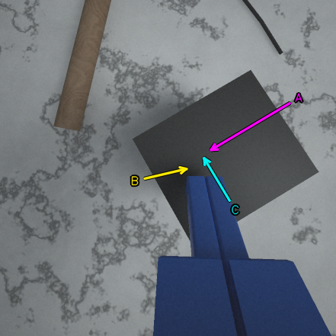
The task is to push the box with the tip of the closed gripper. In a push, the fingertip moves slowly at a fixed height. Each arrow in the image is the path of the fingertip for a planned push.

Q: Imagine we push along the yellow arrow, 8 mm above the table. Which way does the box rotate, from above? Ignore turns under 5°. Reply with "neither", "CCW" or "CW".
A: CCW

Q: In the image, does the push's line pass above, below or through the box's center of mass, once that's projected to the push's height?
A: Below it

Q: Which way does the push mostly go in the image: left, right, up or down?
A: right

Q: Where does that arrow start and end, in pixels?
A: From (144, 178) to (186, 168)
